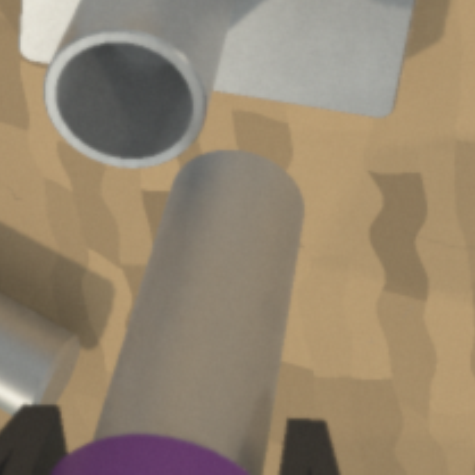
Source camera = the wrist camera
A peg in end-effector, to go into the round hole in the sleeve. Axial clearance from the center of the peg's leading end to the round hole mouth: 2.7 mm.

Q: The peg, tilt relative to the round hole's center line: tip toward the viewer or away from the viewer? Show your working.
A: If it were straight, the peg would be seen about 41° from end-on
It's seen about 44° from end-on
Its tail end leans 44 - 41 = 3° away from the viewer, so its tip points toward the viewer
Answer: Toward

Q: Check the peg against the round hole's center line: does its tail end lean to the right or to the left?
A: Left

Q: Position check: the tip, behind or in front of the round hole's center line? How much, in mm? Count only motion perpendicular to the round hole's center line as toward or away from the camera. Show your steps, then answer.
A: Tip at x=238, y=197, round hole at x=124, y=101
Gap along the axis ≈ 2.7 mm
Pushed straight in, it lands at x=241, y=183
Its miss has a component of 49.3 px away from the viewer
Scale that way ≈ 5.92 px/mm
Offset = 49.3 / 5.92 = 8.3 mm
Answer: 8.3 mm behind

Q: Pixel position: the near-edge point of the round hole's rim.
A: x=137, y=44

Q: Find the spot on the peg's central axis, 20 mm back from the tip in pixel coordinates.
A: x=210, y=315

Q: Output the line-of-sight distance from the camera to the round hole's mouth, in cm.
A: 16.5 cm

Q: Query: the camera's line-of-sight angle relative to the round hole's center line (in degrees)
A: 38

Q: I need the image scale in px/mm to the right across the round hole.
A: 7.4

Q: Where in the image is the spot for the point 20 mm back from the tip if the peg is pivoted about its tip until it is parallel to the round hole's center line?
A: x=217, y=310

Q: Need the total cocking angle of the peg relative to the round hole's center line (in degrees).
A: 4
